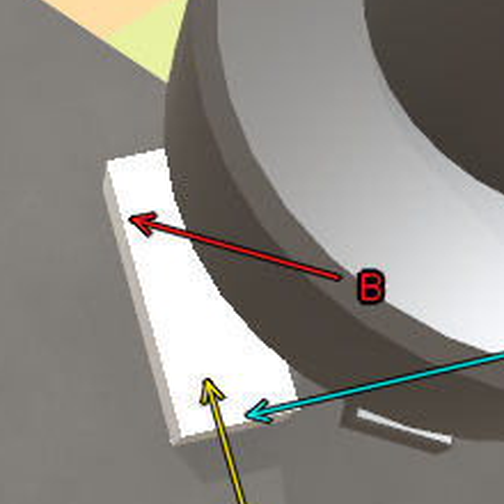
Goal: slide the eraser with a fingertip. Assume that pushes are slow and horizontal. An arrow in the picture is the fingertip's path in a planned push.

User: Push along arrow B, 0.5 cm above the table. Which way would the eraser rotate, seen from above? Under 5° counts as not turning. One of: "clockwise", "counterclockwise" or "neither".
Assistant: counterclockwise
